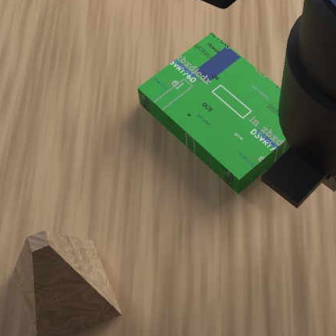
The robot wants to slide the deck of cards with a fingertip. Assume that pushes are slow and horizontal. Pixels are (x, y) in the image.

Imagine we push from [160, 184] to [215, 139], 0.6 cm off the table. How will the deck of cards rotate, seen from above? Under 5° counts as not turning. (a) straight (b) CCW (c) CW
b
